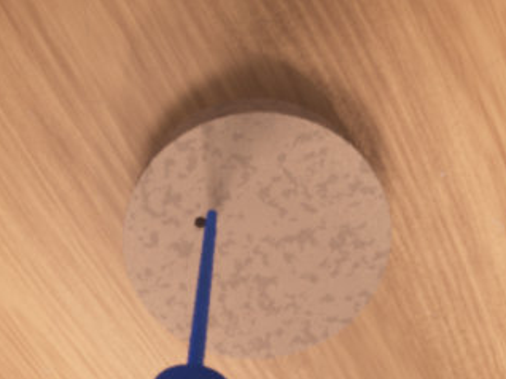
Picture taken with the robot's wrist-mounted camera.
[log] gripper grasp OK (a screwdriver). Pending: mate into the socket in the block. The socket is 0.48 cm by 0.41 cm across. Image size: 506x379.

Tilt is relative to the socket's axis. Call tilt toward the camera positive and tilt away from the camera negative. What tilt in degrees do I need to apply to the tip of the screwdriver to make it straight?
-6°
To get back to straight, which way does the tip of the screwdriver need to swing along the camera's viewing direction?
Away from the camera
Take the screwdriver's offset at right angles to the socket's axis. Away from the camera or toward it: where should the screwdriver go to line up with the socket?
Away from it
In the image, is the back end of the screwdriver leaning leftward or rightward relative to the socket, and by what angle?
Leftward, 2°
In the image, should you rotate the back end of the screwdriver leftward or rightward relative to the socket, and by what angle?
Rightward, 2°
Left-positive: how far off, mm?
-3.7 mm
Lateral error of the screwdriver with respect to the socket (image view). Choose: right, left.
Right
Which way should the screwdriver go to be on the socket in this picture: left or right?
left
